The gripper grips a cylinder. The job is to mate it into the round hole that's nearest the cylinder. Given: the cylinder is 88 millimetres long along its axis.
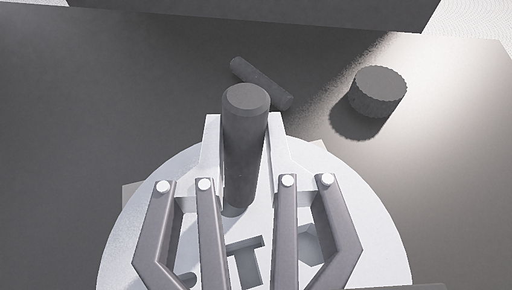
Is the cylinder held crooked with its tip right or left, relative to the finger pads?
left
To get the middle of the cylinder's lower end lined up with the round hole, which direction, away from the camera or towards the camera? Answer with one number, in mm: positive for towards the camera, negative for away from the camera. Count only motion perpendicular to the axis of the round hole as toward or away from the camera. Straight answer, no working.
2.0
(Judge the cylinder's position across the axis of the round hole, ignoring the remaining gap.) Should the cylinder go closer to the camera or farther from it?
Closer
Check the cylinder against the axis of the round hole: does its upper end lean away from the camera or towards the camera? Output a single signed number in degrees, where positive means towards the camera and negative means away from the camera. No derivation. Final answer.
-4
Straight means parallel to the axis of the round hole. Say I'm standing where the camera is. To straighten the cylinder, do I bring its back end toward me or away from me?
Toward
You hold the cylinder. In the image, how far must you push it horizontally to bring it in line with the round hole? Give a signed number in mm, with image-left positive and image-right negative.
+6.0 mm
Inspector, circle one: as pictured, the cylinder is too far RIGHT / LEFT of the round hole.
Right
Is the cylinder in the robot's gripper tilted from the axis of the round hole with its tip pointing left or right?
left
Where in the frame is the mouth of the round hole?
(231, 200)
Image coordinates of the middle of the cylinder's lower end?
(240, 195)
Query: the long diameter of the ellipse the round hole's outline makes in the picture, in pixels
35 px
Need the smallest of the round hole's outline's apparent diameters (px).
32 px
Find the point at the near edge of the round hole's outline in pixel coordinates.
(233, 217)
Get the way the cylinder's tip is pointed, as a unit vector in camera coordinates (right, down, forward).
[-0.08, 0.62, 0.78]
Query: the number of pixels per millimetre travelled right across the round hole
1.5
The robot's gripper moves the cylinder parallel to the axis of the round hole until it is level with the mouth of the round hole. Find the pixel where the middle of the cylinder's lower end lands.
(240, 196)
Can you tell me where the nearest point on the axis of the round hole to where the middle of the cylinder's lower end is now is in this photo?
(231, 199)
